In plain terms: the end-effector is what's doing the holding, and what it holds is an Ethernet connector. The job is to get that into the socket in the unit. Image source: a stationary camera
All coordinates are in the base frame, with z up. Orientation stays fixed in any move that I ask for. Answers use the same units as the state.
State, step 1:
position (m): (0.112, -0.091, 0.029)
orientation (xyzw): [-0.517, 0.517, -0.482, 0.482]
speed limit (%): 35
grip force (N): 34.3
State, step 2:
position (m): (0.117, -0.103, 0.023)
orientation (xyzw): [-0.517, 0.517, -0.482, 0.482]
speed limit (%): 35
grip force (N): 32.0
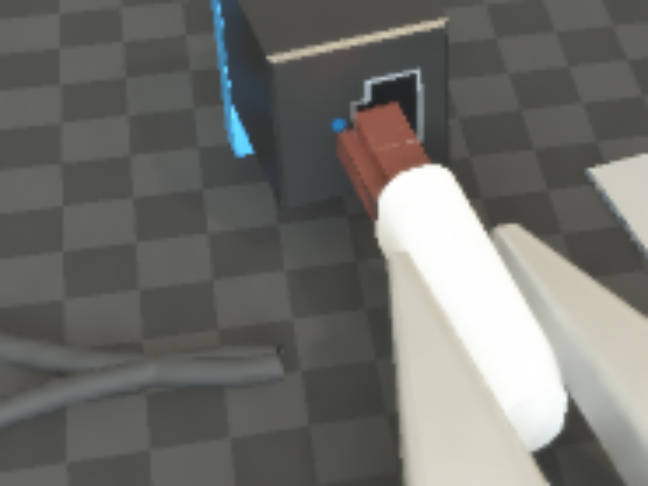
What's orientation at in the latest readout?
[-0.517, 0.517, -0.482, 0.482]
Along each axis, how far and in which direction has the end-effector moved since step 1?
(0.005, -0.012, -0.006)
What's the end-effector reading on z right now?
0.023 m
